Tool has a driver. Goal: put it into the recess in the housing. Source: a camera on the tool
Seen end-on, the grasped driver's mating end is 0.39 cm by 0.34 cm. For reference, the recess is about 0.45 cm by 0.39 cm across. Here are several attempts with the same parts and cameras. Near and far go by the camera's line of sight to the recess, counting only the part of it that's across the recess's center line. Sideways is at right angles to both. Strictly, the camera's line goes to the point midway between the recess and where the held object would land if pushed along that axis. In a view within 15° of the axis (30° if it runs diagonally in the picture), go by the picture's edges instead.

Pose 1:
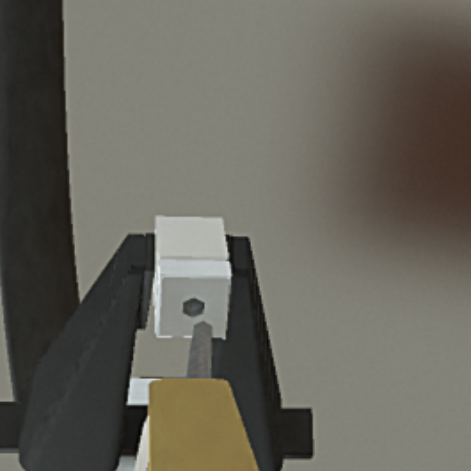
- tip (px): [202, 330]

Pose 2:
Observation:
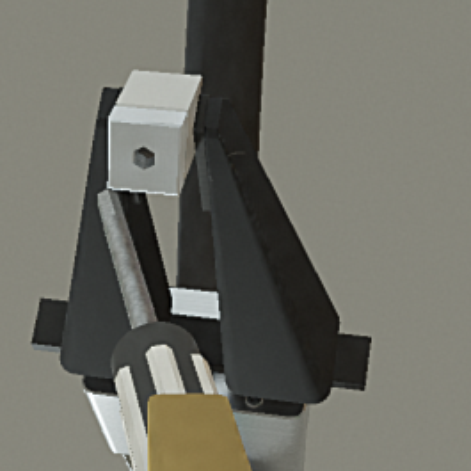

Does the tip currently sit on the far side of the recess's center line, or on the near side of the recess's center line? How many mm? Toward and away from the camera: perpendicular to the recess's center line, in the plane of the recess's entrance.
far side, 3.8 mm
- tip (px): [107, 198]

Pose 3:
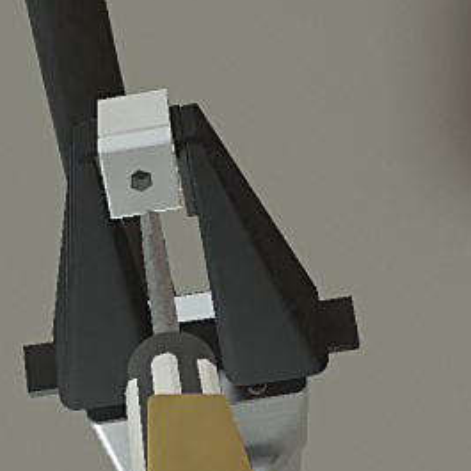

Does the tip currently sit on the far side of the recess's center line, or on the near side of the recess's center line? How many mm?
far side, 2.4 mm
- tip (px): [150, 219]
